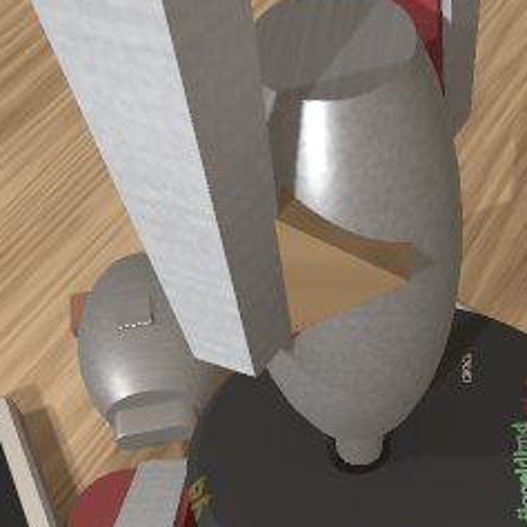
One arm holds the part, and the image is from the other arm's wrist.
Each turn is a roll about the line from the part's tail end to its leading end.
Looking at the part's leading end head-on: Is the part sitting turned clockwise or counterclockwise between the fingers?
Clockwise
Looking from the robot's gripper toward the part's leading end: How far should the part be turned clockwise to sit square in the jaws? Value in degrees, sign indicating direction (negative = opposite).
24
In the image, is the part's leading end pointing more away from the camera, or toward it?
Away
